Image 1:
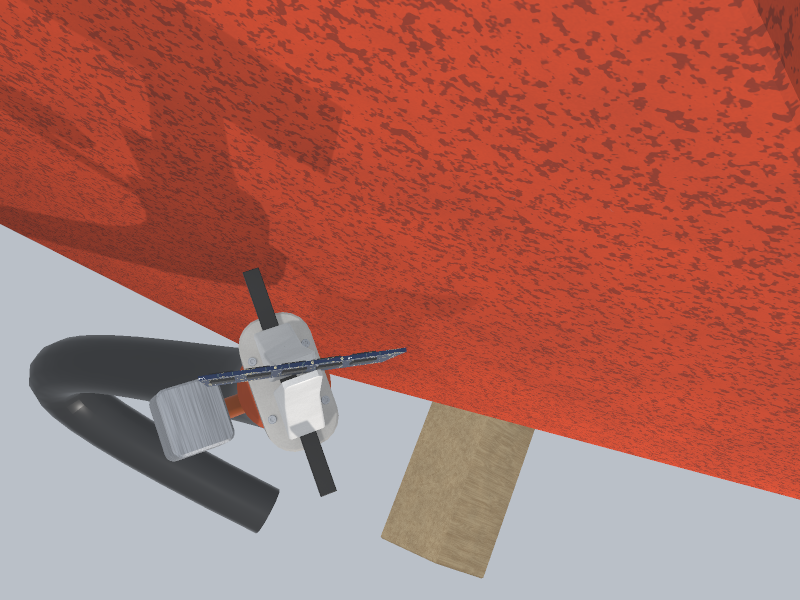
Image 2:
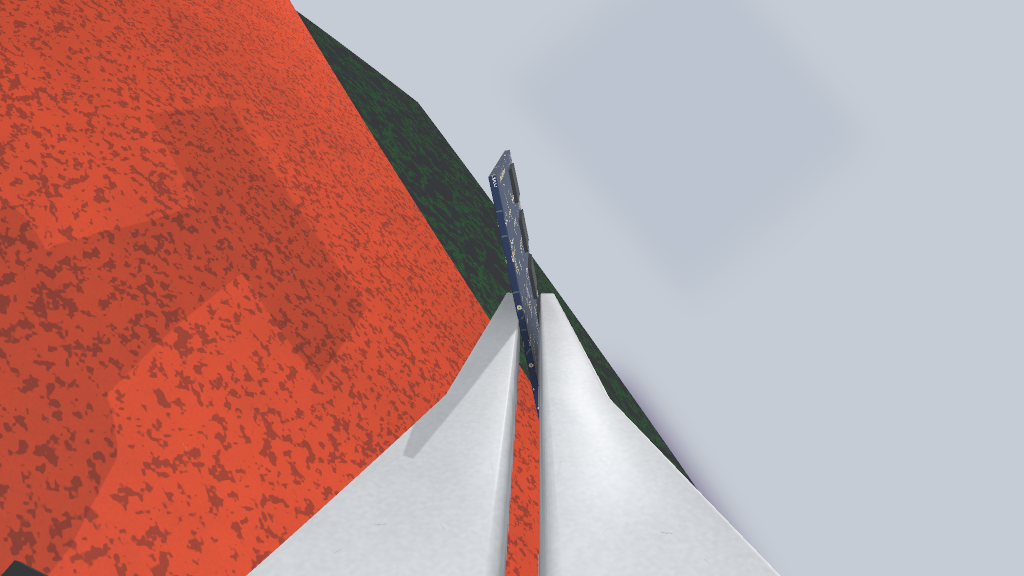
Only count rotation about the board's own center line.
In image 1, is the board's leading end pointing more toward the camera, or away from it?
Toward
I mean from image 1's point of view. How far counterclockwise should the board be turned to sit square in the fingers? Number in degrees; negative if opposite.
+12
